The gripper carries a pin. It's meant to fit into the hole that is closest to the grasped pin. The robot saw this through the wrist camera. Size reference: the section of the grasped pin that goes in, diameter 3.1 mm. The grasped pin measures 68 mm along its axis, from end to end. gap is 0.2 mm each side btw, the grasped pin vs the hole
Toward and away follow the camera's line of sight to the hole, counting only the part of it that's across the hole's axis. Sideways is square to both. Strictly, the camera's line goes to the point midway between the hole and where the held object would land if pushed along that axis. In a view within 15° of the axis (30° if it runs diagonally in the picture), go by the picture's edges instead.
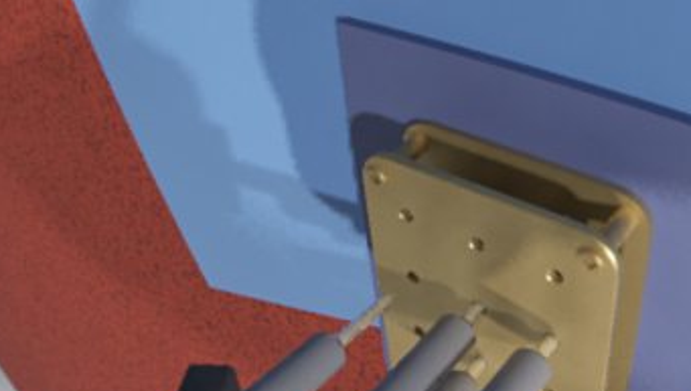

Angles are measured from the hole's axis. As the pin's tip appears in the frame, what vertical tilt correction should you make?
Tip tilted up

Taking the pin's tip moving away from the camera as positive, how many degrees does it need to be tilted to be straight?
-5°
